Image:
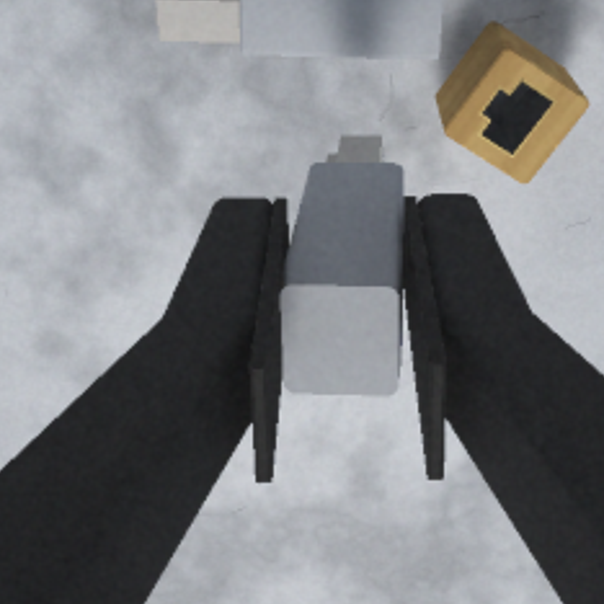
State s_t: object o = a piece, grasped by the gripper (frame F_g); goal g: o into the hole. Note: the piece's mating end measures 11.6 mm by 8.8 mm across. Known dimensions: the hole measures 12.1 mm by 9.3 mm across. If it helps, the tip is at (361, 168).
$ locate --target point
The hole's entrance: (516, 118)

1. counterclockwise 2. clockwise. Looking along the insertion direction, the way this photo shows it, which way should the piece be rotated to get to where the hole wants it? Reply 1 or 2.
2
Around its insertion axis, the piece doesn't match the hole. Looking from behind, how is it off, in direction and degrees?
Counter-clockwise by 35°
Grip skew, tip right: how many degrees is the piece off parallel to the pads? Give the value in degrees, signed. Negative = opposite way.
4
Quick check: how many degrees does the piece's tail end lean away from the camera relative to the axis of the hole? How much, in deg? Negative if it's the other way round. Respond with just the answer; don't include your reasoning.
-2
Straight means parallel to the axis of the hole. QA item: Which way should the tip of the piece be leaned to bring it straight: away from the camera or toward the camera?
The tip should be leaned 2° toward the camera.
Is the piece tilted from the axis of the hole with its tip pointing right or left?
right
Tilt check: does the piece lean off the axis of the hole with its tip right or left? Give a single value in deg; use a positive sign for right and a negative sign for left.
3
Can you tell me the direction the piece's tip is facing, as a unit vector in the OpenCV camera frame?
[0.06, -0.31, 0.95]
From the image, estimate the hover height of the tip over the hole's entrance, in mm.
16.7 mm
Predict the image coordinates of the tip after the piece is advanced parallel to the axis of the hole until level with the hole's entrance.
(360, 131)
